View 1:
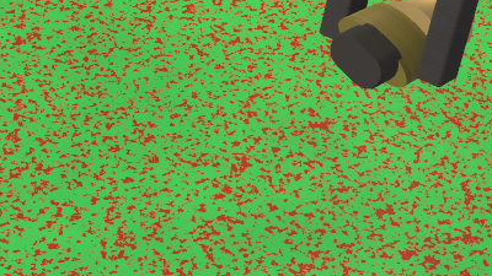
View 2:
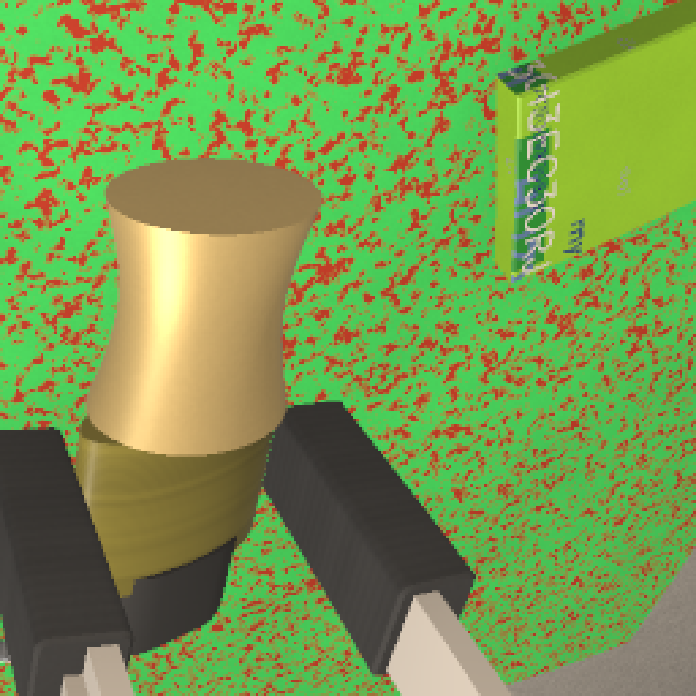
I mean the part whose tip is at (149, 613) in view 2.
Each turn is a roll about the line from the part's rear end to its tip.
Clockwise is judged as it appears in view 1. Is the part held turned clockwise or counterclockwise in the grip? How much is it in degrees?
Clockwise, 22.0°
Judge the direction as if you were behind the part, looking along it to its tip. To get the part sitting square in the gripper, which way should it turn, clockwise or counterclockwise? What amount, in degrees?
Clockwise, 22.0°
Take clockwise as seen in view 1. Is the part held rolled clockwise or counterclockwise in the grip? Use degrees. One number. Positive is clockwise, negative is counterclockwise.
22.0
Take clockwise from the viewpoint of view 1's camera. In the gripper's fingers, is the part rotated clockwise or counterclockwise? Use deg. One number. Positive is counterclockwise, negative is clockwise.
-22.0
